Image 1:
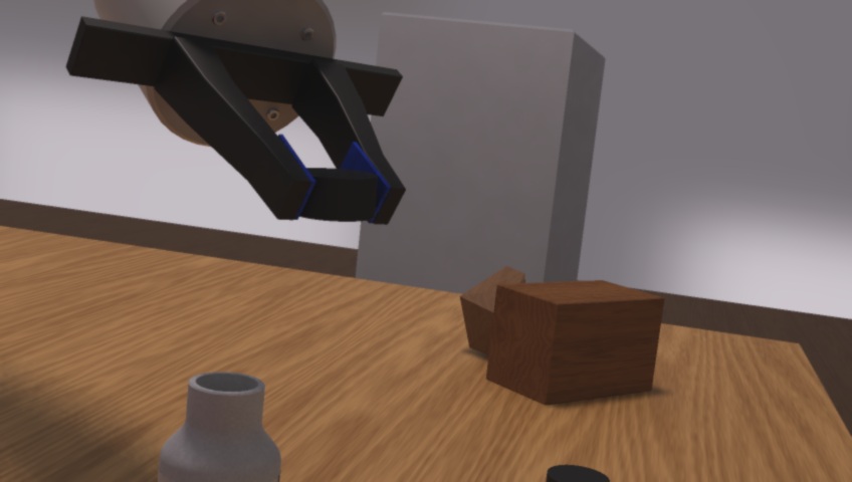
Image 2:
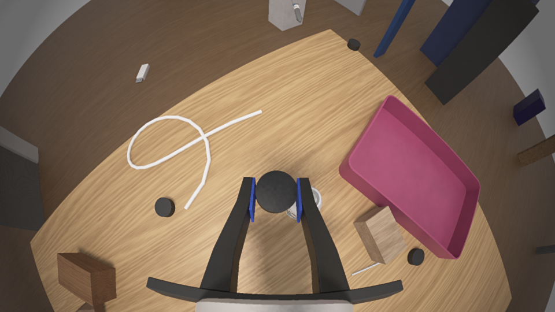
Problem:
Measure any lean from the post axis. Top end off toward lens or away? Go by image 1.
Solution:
toward

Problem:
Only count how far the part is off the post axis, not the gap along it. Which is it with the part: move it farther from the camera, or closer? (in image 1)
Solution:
Move it closer to the camera, 20.7 mm.

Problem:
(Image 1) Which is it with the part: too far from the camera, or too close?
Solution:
Too far from the camera, 20.7 mm.

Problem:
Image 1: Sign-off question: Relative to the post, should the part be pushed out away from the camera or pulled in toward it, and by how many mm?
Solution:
In toward the camera, 20.7 mm

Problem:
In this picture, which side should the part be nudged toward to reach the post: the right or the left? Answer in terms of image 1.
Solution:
It should be nudged toward the left.

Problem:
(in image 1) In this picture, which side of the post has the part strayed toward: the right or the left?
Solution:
It has strayed toward the right.

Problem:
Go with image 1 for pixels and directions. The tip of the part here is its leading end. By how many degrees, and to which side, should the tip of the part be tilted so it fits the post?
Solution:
2.0° to the left
